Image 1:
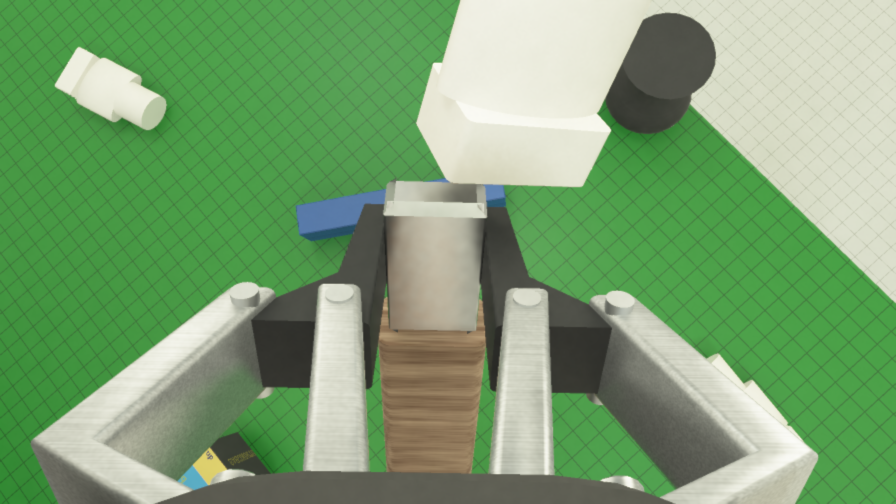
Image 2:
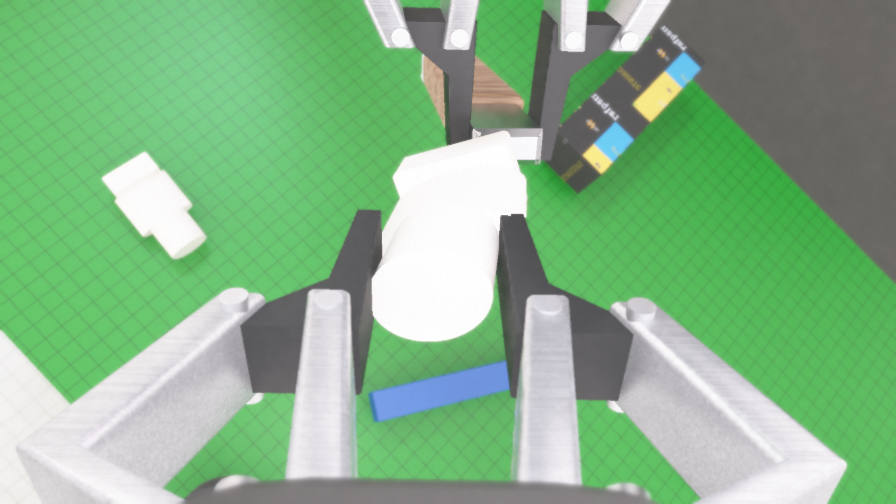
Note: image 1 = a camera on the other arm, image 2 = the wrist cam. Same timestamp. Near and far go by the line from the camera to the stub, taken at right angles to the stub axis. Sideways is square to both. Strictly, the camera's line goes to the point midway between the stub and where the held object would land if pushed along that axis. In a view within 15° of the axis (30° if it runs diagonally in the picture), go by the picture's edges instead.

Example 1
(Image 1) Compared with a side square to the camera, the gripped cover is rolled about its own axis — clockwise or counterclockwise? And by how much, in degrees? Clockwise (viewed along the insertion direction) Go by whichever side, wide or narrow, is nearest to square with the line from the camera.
counterclockwise, 34 deg
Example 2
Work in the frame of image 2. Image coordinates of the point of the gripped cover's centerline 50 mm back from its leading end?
[439, 263]
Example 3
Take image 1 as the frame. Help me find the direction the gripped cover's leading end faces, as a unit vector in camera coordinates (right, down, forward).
[-0.27, 0.74, 0.62]
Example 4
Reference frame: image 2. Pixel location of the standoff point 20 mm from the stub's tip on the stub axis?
[524, 170]
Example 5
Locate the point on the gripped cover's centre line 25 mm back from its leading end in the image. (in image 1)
[545, 36]
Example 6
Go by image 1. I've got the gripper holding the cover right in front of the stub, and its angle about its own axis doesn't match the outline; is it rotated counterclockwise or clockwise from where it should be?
It's rotated 19° counterclockwise from where it should be.
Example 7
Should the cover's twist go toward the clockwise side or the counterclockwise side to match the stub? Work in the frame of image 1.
clockwise
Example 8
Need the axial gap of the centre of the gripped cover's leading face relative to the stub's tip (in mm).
4.1 mm
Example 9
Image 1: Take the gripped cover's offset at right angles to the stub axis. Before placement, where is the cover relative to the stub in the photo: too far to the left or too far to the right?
It's too far to the right.
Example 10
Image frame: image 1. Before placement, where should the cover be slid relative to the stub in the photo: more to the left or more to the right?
It should be slid more to the left.
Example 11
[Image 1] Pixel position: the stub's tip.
[435, 191]
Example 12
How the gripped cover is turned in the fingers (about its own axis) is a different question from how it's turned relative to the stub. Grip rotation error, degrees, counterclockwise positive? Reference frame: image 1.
+19°
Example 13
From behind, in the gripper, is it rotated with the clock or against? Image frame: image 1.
against
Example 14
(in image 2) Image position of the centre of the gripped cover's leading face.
[465, 179]
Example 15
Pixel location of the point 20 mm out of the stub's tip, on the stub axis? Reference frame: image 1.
[438, 99]
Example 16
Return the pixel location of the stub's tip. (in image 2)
[508, 148]
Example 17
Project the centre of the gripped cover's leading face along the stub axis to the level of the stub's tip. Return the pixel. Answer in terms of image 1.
[497, 171]
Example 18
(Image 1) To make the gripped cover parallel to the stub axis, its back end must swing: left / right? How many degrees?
left, 14 deg
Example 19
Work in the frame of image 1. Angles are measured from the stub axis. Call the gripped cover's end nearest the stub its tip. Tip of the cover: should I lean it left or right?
Right.
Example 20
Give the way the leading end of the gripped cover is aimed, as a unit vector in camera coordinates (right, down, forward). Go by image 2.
[0.13, -0.45, 0.88]
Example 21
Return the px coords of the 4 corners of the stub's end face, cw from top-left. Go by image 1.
[390, 177], [482, 179], [484, 207], [386, 204]
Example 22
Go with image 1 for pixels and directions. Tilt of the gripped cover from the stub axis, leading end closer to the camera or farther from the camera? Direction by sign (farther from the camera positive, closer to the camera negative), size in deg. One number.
-3
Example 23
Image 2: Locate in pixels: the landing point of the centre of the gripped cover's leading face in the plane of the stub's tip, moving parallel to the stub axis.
[463, 174]
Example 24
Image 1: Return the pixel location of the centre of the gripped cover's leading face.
[499, 154]
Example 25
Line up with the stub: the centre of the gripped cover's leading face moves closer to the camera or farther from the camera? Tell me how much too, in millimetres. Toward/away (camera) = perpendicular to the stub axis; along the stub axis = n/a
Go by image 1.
closer, 8.2 mm
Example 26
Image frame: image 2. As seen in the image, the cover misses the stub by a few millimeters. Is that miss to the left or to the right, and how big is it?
To the left, 14.5 mm
